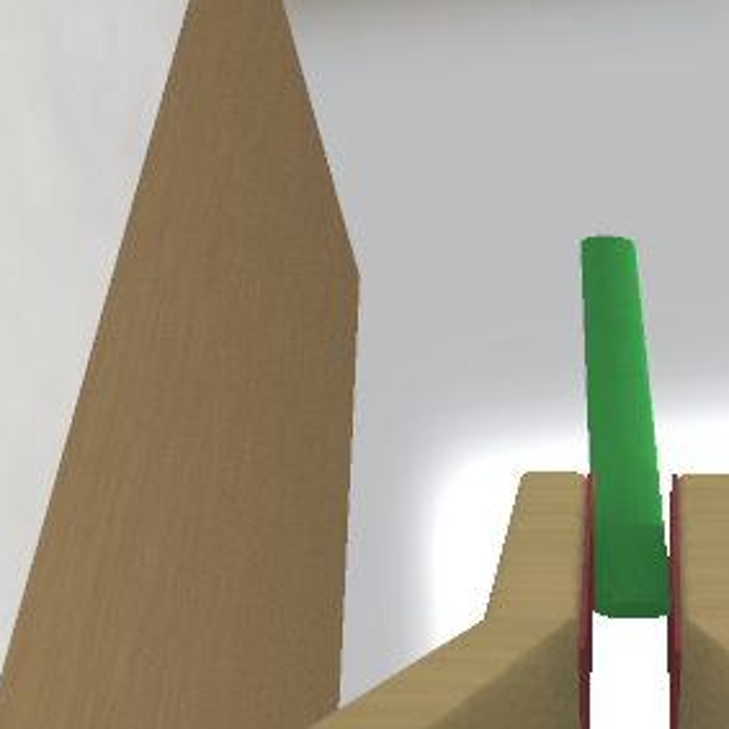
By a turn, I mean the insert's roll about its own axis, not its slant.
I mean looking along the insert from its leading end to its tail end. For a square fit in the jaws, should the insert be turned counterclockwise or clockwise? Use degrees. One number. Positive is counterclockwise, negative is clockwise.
-5
